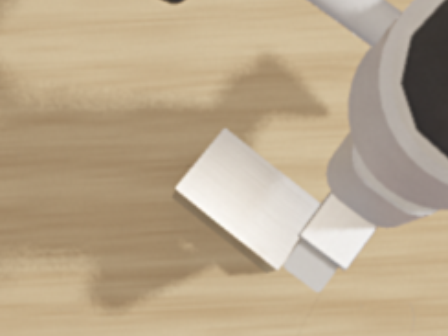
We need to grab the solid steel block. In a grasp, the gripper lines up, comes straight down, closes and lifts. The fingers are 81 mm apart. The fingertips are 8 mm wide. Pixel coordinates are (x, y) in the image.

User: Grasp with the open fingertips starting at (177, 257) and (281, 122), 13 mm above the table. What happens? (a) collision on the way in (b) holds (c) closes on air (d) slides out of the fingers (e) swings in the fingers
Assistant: b
